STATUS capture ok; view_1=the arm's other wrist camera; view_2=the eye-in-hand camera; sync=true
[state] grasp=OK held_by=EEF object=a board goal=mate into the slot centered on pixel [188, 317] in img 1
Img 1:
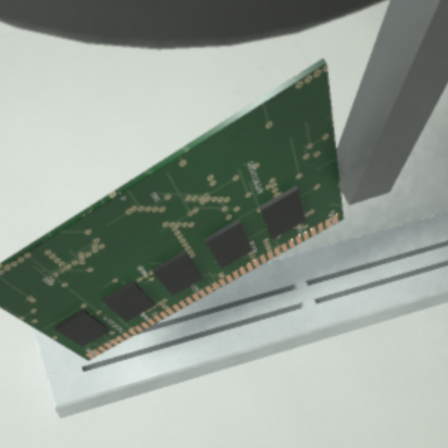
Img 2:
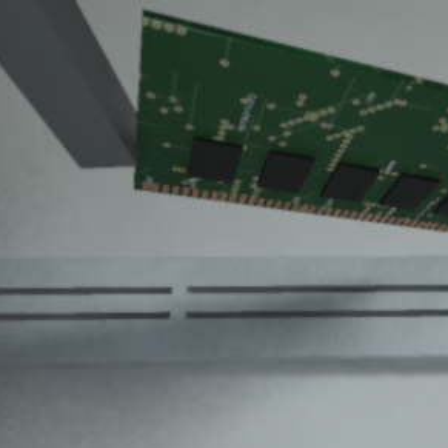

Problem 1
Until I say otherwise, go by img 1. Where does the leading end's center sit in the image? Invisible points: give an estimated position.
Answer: x=207, y=292
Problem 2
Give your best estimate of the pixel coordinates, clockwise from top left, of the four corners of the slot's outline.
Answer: x=78, y=345, x=291, y=285, x=294, y=290, x=80, y=351
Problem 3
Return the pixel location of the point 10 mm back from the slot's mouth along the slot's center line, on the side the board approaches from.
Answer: x=189, y=300
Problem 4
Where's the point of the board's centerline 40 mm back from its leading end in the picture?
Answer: x=149, y=208
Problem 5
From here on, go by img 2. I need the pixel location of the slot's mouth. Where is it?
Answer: x=324, y=314
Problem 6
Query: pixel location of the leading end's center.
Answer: x=313, y=211
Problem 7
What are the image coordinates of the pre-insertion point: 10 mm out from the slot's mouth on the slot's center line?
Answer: x=321, y=302
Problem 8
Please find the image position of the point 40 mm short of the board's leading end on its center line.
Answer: x=377, y=106
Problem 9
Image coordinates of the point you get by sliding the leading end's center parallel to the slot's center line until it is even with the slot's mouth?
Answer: x=323, y=268
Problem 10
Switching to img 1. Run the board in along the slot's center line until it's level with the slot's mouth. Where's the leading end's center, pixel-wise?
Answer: x=202, y=352
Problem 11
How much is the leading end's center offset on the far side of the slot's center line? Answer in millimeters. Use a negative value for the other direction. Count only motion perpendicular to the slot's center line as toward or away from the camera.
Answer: -12.8
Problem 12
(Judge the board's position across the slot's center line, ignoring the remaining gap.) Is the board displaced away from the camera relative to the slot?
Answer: No
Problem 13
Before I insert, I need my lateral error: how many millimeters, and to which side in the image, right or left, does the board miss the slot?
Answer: 5.2 mm, right
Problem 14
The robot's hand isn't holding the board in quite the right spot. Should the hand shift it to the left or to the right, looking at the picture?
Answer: It should shift it to the left.
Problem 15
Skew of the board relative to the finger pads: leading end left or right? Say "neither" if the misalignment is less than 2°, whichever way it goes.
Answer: Right
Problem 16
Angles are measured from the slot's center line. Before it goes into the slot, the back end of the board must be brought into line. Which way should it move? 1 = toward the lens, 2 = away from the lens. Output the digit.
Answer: 2
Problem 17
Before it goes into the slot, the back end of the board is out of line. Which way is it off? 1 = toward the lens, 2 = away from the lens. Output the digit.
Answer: 1
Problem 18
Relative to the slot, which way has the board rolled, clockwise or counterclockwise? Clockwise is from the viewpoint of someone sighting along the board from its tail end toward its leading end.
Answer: Counterclockwise
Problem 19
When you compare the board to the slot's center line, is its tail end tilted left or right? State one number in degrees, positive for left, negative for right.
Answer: +19.4
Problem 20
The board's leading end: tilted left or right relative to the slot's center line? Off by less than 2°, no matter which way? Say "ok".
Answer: Right
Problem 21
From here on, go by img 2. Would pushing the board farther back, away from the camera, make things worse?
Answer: Yes
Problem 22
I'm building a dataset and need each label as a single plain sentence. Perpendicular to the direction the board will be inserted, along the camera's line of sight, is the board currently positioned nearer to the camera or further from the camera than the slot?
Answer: It is positioned further from the camera.
